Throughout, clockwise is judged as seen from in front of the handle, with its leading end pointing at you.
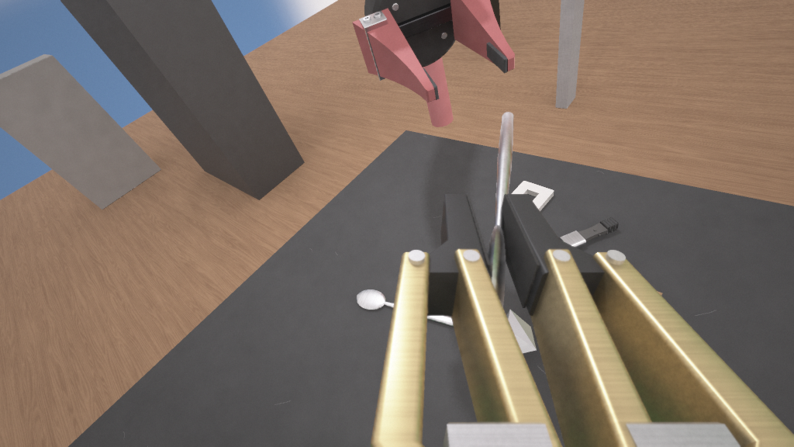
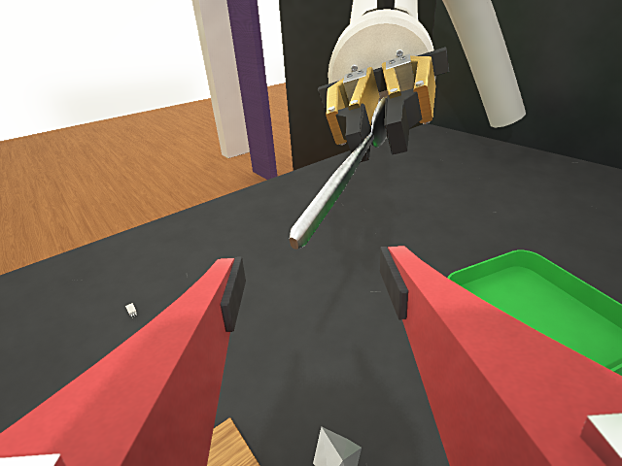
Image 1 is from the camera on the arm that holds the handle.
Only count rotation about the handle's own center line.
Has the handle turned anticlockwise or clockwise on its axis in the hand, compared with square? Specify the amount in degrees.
clockwise, 11.6 degrees
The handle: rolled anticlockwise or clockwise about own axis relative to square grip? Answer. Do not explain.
clockwise
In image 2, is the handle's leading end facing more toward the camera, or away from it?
toward
